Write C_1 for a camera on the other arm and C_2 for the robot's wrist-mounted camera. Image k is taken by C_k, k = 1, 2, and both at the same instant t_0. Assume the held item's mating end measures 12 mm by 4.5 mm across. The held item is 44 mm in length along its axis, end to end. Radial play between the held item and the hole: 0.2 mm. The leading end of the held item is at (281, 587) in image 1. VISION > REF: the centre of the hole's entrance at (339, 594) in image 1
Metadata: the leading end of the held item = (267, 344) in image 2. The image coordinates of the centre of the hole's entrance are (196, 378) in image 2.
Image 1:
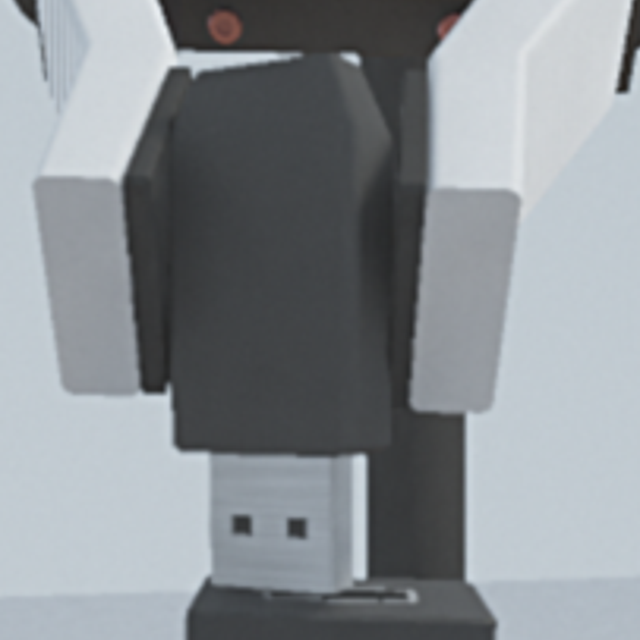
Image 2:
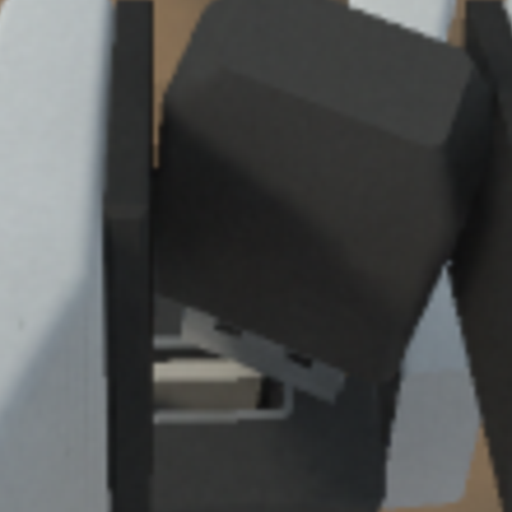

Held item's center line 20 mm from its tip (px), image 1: (279, 358)
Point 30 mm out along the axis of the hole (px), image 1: (349, 251)
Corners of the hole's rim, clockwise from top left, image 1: (272, 587), (406, 591), (410, 601), (269, 597)
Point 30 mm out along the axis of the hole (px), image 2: (214, 209)
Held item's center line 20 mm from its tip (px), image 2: (297, 234)
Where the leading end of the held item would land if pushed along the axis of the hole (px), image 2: (266, 348)
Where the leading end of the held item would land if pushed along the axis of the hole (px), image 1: (281, 597)
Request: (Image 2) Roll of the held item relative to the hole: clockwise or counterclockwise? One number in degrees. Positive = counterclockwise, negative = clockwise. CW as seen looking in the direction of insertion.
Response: -24.7
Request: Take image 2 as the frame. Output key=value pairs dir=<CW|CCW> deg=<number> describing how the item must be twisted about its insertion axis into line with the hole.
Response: dir=CCW deg=24.7
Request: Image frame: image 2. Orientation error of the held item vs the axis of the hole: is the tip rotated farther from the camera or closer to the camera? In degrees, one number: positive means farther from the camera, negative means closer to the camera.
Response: -0.4
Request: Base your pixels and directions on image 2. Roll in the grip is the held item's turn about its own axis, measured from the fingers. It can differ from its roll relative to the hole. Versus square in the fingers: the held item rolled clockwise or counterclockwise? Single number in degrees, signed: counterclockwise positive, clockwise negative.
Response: -22.3
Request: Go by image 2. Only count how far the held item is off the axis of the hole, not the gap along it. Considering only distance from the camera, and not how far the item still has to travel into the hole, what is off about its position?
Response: It is too far from the camera
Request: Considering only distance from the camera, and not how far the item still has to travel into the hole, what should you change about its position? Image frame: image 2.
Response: Move it closer to the camera
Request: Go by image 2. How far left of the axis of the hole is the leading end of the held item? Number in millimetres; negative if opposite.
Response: -4.6
